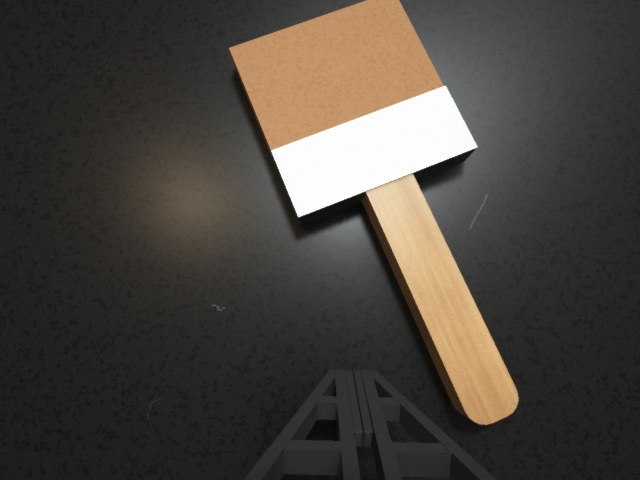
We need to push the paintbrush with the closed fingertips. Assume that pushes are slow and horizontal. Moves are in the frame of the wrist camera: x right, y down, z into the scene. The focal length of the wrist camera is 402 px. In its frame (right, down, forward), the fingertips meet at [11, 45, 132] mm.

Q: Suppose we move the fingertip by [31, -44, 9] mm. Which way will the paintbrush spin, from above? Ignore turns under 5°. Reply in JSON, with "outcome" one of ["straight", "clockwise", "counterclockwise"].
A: {"outcome": "counterclockwise"}

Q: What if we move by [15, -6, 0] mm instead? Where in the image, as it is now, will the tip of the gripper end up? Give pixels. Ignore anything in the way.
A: [399, 357]

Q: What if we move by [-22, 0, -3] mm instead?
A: [285, 379]

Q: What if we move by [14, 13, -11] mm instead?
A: [400, 429]
